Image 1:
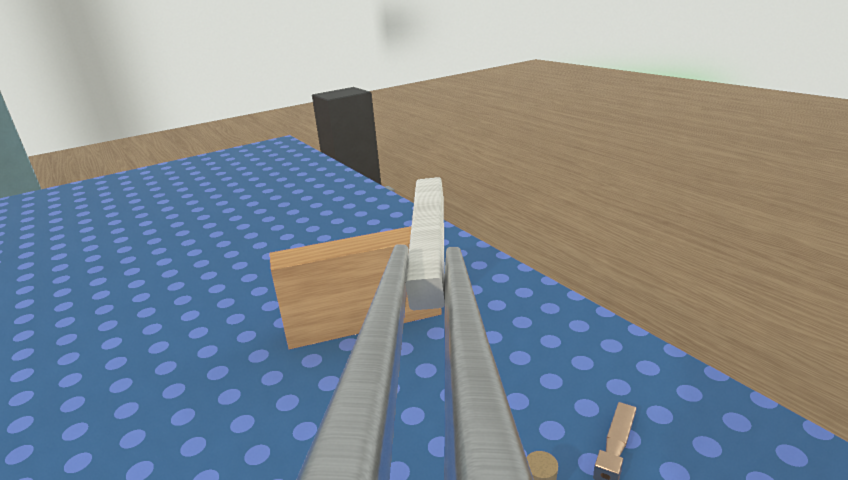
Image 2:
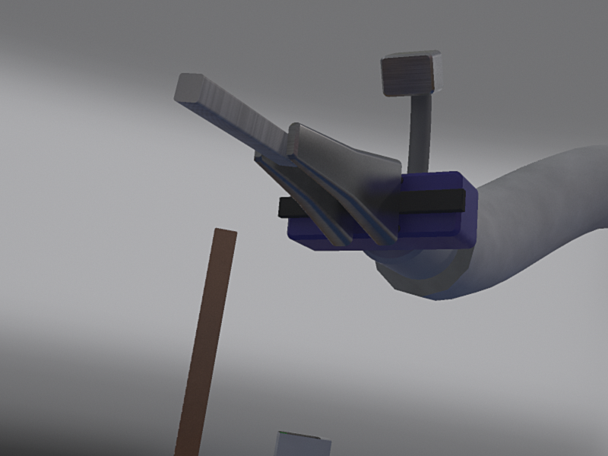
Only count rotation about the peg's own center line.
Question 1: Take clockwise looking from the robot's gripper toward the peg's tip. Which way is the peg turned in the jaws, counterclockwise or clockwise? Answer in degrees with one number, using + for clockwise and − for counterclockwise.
-9
